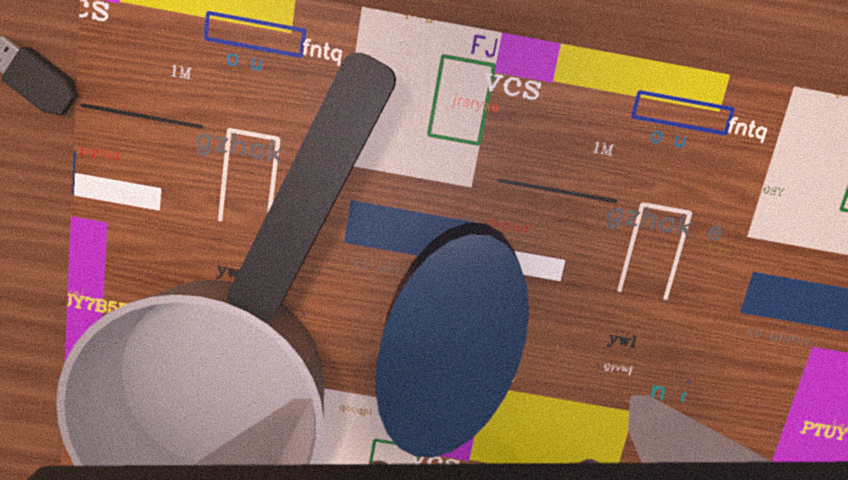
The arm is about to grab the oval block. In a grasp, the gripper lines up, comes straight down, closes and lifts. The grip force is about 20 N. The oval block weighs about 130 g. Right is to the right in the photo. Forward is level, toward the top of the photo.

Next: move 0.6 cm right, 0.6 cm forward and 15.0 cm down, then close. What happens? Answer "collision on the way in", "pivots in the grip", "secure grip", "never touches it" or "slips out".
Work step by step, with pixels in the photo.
Open fingertips: (387, 237) and (550, 234)
Their height above the table: 1.4 cm
Way in: clear.
The fingers overlap it by 1.1 cm from their tips.
They meet a corner or a slope.
That's too steep for friction to hold.
Answer: slips out
